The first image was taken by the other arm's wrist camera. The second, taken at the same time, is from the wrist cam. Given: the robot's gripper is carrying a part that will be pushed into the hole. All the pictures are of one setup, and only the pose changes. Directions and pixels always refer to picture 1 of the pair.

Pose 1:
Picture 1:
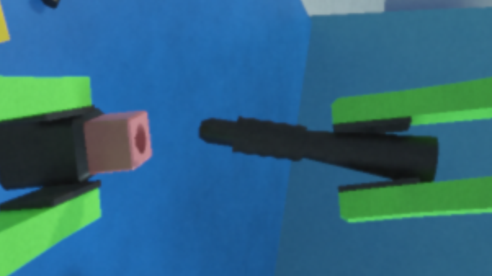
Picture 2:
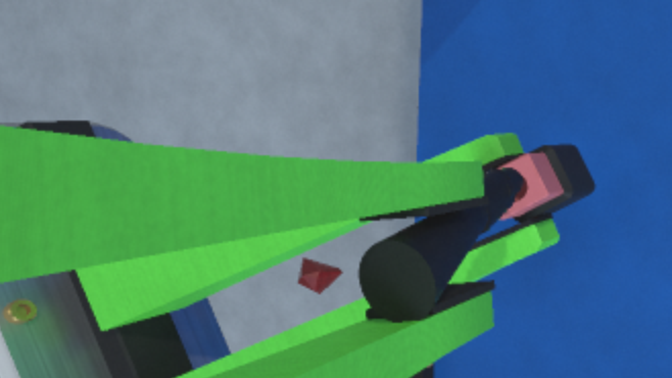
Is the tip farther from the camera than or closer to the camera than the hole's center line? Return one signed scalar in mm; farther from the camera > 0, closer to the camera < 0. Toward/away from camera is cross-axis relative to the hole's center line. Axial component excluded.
5

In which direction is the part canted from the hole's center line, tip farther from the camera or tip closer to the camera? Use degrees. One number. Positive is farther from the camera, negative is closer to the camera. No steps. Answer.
-5

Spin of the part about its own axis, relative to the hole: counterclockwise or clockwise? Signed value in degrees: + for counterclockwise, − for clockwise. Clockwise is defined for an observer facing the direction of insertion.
-14

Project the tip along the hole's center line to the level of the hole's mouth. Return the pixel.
(148,133)

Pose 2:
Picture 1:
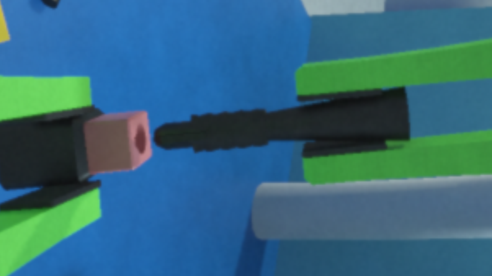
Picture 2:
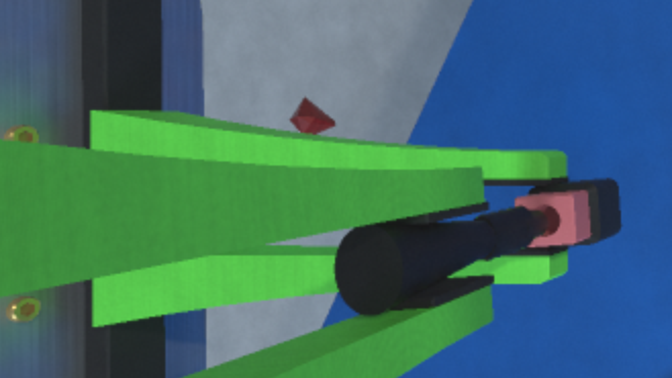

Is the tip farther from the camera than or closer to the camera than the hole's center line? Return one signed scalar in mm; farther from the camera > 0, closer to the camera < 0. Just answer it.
0

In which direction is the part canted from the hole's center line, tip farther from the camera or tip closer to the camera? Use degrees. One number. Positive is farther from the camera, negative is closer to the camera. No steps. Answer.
0

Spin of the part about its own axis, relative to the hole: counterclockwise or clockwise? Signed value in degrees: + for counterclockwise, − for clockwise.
0

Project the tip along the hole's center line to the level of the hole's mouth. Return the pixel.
(141,138)

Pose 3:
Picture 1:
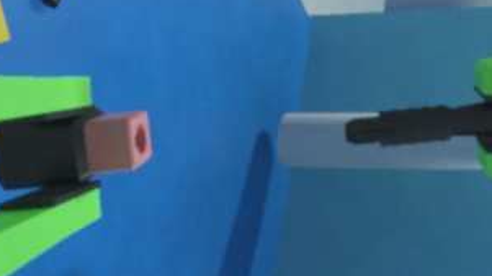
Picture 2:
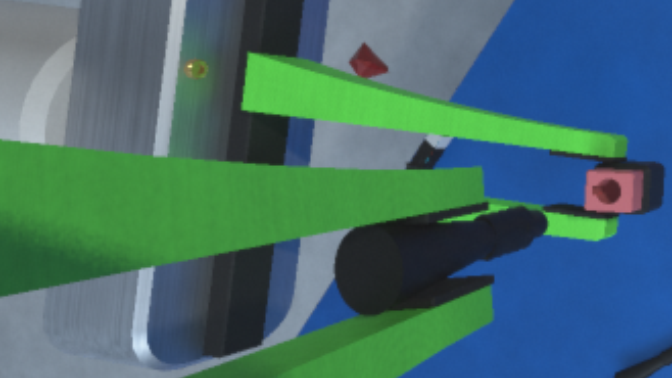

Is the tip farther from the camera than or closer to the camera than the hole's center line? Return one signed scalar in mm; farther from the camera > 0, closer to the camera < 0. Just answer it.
1

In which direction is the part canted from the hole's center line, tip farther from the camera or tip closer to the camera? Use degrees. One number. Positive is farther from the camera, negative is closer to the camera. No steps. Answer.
0

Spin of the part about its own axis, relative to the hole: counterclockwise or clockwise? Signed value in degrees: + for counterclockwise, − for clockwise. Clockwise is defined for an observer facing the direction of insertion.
8

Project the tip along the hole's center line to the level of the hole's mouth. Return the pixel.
(142,152)

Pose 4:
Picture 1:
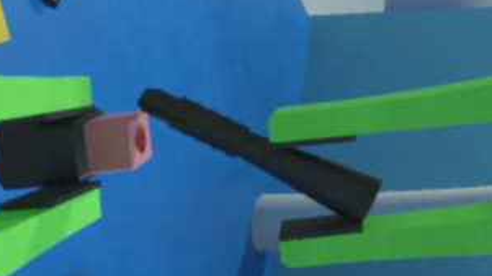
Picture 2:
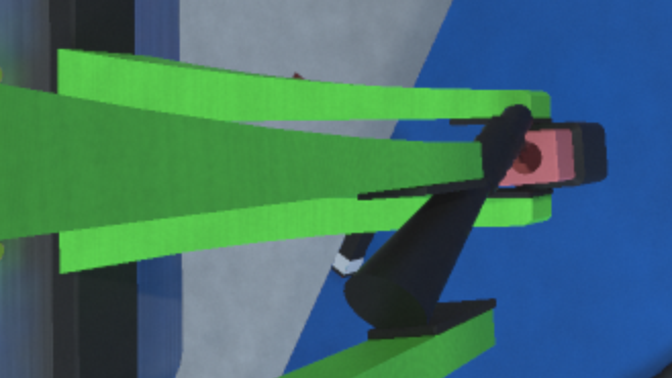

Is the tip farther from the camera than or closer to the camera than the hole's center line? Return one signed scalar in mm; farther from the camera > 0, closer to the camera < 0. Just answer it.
-1

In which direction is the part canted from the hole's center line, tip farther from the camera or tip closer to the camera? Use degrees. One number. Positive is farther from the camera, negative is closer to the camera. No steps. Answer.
-4

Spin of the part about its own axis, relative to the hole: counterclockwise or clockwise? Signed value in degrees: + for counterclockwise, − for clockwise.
23

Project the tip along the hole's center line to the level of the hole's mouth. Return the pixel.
(137,96)
